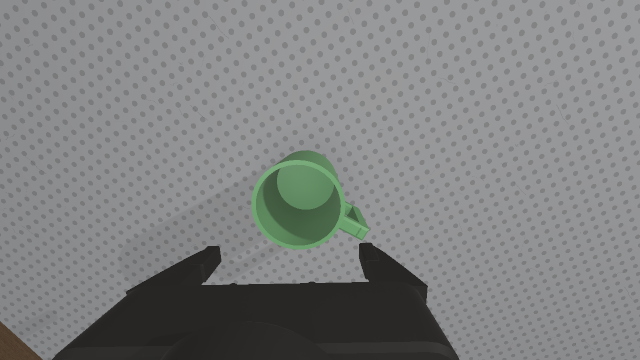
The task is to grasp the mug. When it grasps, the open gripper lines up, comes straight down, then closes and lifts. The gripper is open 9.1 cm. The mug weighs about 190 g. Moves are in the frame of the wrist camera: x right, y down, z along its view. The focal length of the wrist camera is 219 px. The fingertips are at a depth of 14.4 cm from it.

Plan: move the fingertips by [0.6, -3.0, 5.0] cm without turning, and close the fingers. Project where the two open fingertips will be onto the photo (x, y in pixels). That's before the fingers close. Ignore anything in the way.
[253, 201] and [356, 199]

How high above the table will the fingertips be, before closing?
6.1 cm

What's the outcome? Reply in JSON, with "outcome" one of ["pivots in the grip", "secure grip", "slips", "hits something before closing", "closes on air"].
{"outcome": "secure grip"}

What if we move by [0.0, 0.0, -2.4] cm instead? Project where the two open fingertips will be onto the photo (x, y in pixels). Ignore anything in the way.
[201, 268] and [366, 264]

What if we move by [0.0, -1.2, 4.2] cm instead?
[243, 223] and [350, 220]
